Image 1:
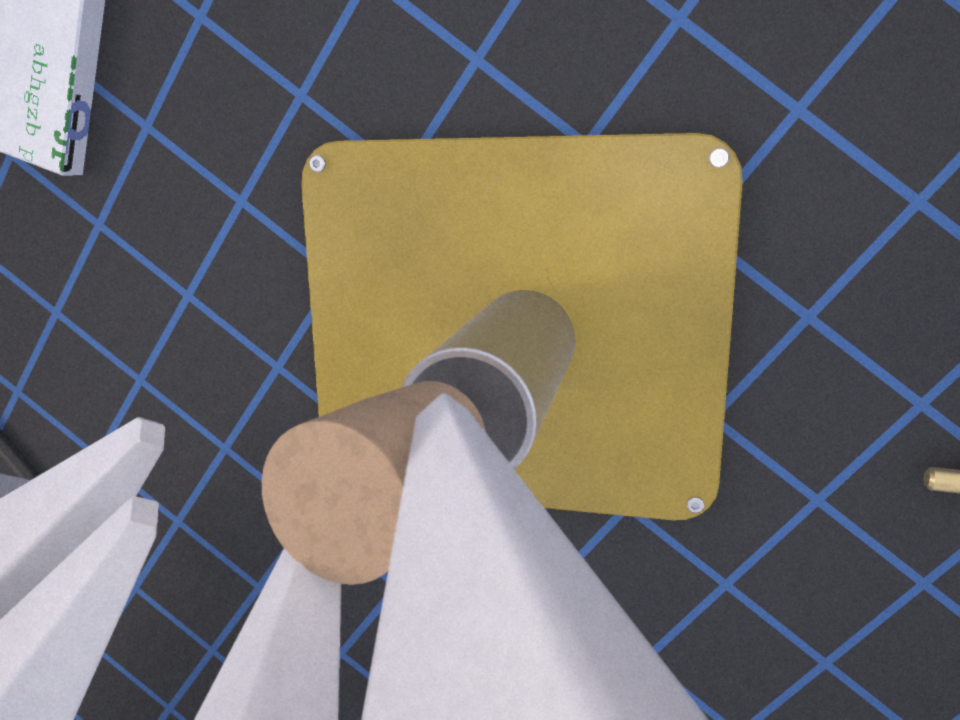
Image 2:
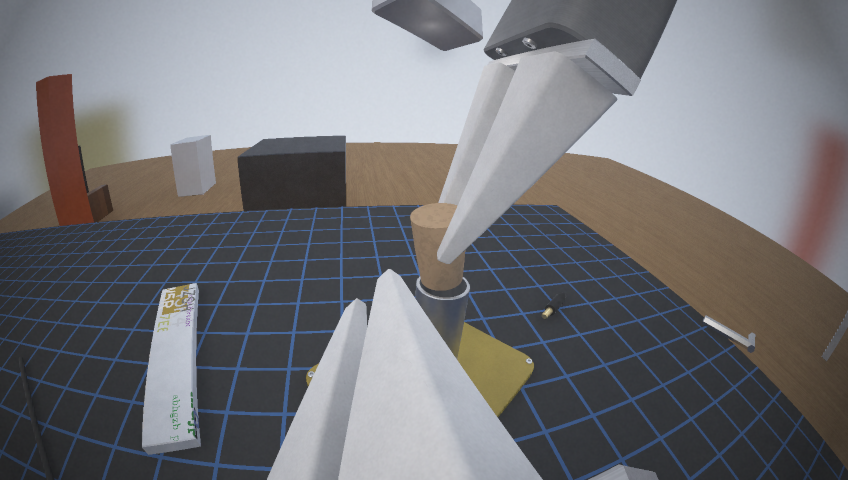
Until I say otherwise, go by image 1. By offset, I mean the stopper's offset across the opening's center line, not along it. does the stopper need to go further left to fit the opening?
no

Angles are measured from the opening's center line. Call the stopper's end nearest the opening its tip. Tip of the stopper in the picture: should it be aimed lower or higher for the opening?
higher

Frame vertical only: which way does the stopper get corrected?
Toward the top

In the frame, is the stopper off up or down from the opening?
down

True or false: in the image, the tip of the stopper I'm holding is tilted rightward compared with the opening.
True

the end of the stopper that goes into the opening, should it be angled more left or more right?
left

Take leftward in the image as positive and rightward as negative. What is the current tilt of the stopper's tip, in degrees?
-9°
